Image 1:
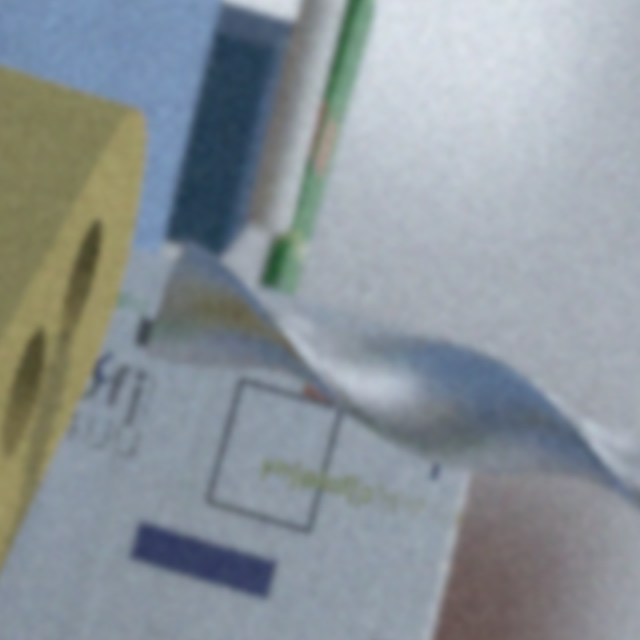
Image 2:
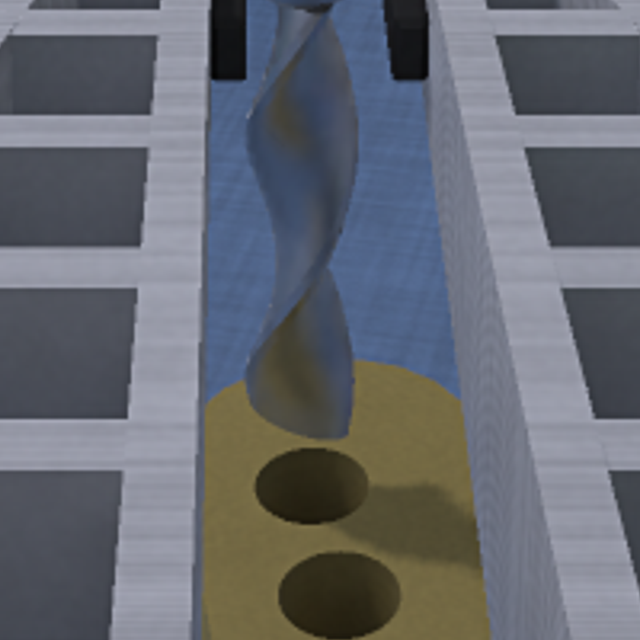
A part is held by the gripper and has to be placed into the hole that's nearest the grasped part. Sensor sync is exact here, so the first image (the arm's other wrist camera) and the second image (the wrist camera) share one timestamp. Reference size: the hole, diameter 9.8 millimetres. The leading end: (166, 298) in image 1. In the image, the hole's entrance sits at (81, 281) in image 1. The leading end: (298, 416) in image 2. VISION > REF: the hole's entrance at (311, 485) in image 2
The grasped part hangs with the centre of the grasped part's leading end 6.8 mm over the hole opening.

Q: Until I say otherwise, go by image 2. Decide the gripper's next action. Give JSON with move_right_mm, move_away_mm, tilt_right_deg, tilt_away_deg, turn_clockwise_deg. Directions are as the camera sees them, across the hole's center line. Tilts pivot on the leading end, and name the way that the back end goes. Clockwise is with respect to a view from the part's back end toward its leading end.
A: {"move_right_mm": 0.9, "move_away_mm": 0.0, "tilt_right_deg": -3, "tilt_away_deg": 4, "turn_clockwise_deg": 0}
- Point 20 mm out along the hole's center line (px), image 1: (332, 356)
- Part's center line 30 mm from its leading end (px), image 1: (542, 437)
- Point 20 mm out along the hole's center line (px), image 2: (302, 276)
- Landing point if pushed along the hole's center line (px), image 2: (301, 485)
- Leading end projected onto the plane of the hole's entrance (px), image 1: (82, 271)
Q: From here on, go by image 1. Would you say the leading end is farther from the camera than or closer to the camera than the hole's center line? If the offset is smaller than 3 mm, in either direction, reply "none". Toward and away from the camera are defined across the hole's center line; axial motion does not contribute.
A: none
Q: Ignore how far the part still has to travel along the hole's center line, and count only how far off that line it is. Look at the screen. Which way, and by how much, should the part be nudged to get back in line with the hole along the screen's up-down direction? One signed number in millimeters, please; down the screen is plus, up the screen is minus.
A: +0.7 mm
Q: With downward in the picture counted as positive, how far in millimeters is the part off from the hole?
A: -0.7 mm
